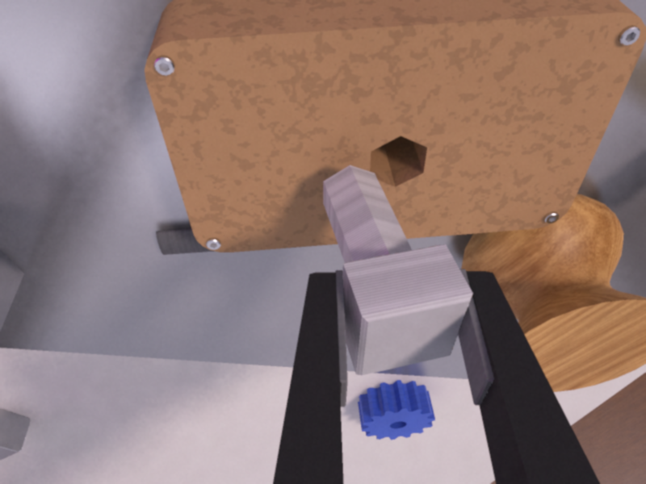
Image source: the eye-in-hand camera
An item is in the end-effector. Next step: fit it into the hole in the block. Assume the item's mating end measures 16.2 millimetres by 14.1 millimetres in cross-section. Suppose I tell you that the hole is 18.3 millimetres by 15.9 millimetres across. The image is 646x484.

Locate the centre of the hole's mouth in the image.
(397, 162)

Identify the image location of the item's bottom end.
(348, 188)

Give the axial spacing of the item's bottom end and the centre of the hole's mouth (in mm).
9.5 mm

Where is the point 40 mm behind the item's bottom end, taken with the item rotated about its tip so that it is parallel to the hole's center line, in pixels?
(369, 309)

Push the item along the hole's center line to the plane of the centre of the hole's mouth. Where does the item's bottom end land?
(344, 166)

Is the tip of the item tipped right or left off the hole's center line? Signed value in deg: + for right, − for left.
-9

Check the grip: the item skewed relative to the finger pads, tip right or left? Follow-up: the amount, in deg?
left, 13 degrees

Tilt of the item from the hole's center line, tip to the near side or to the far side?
near side

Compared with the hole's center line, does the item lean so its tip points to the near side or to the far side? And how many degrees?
near side, 2 degrees
